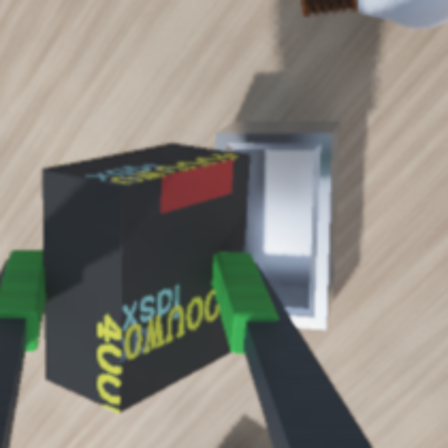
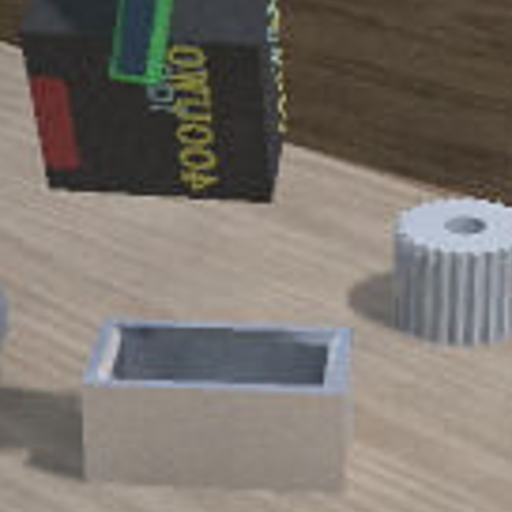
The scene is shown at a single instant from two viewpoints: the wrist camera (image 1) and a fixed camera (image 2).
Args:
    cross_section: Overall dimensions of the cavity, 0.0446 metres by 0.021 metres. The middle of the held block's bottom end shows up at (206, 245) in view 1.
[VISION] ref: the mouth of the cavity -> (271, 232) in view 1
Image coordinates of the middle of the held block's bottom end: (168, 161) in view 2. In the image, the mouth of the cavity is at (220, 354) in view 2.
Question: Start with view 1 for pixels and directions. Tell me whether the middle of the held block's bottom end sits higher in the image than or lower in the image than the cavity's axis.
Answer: higher
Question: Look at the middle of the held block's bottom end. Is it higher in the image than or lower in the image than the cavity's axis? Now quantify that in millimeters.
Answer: higher, 8.2 mm
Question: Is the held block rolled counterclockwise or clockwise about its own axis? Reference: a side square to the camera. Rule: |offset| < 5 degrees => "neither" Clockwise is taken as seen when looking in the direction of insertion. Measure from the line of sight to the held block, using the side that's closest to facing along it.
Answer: clockwise
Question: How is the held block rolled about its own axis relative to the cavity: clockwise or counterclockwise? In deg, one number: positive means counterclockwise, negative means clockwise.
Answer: -4
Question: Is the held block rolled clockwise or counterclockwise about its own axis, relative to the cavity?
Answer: clockwise
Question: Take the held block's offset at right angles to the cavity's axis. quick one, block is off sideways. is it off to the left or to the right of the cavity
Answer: to the left
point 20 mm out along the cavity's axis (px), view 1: (258, 252)
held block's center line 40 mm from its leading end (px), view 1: (81, 291)
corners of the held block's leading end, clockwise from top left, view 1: (173, 142), (251, 154), (238, 349), (167, 324)
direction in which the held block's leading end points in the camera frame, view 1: [0.67, -0.22, 0.70]
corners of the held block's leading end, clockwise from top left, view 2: (68, 118), (286, 131), (272, 204), (48, 190)
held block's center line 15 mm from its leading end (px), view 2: (161, 104)
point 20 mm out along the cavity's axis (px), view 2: (218, 268)
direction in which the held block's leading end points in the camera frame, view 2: [0.03, 0.61, 0.79]
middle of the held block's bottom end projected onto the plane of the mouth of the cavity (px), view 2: (175, 368)
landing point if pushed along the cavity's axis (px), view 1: (246, 200)
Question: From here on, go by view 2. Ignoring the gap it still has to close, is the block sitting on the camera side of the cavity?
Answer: Yes
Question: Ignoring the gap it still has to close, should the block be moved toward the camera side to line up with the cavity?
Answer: No
